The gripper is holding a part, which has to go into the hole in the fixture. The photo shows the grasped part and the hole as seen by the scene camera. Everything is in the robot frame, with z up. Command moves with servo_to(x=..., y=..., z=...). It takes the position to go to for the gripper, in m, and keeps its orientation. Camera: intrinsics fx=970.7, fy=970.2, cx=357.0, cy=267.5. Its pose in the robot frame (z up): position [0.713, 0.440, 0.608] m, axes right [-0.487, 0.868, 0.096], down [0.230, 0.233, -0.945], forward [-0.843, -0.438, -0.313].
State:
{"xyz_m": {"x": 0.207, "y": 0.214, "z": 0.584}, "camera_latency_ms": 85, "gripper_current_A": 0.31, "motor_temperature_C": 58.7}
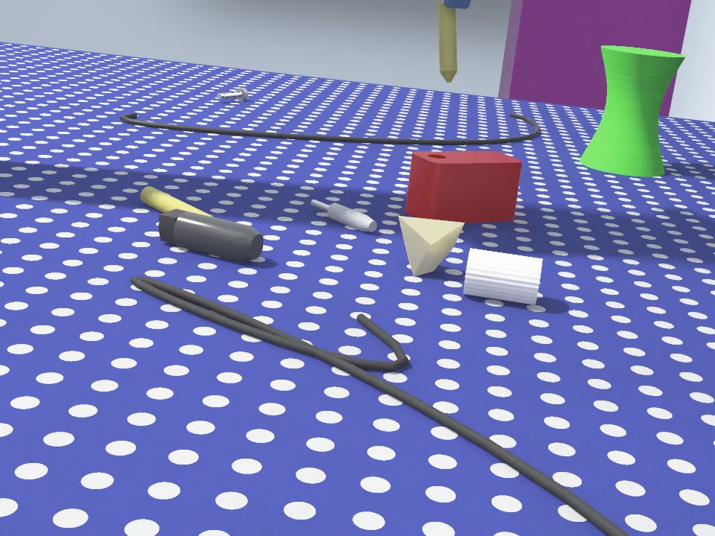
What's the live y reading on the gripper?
0.214
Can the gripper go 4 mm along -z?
servo_to(x=0.207, y=0.214, z=0.580)
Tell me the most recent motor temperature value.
58.7 C
